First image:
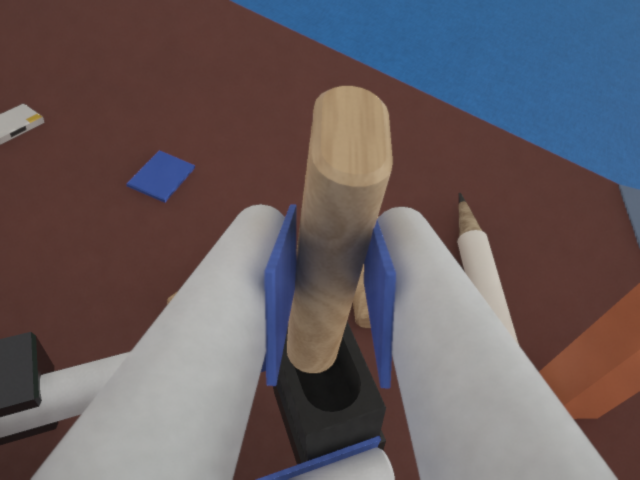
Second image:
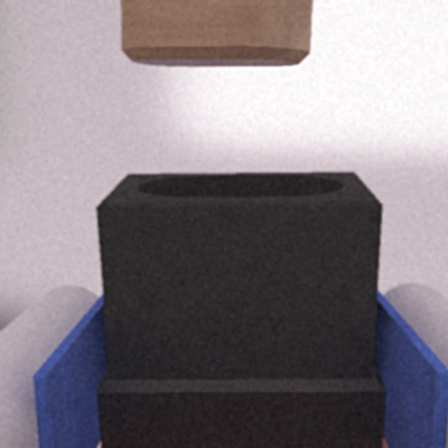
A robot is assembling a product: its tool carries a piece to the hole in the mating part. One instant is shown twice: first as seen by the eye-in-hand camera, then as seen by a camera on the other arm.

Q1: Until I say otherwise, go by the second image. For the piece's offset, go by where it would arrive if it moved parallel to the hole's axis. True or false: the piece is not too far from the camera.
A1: True

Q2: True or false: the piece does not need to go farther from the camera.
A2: False

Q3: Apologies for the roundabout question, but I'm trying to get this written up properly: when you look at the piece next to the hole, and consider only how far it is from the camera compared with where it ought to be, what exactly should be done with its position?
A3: Move it farther from the camera

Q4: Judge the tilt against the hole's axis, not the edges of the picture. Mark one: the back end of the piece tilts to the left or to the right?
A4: right

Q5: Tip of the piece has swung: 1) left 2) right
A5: 1

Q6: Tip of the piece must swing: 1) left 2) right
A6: 2

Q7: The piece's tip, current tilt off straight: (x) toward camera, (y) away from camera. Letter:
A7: x

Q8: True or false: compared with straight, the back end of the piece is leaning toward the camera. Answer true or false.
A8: false

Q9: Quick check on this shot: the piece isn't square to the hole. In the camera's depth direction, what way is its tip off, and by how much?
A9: Toward the camera, 6°

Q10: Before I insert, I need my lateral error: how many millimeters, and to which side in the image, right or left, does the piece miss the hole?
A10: 2.9 mm, left
